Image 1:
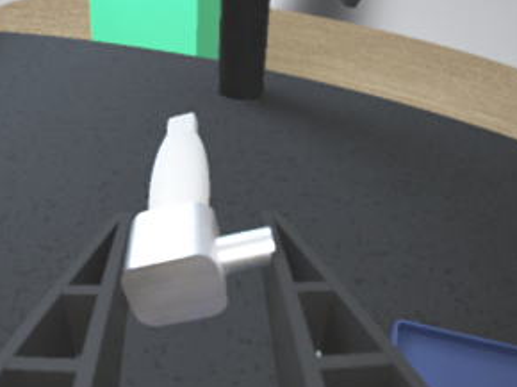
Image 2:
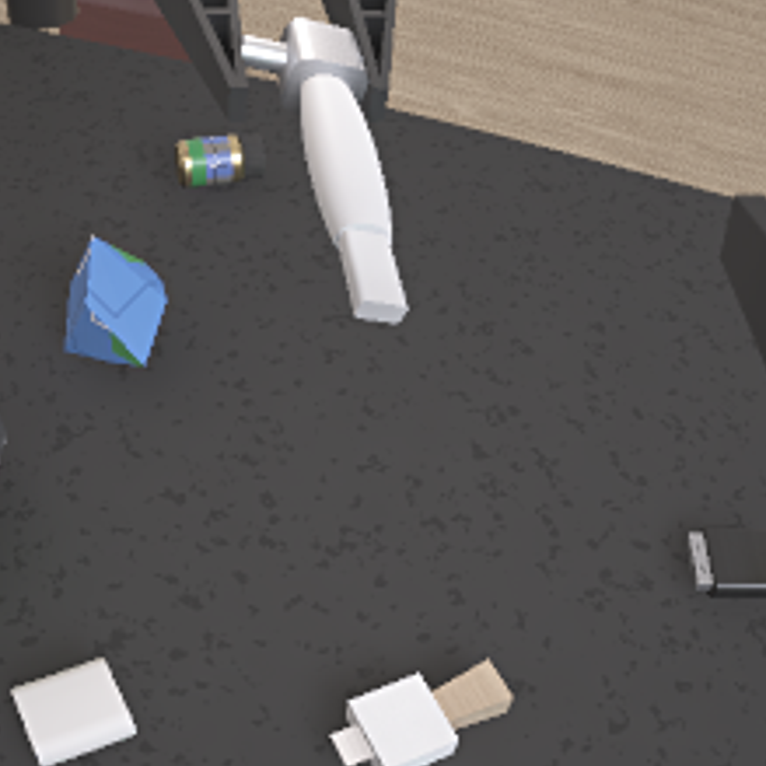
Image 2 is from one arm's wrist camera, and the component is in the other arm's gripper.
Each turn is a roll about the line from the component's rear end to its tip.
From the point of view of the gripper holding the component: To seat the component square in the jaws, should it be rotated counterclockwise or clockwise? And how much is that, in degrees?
Clockwise, 14°
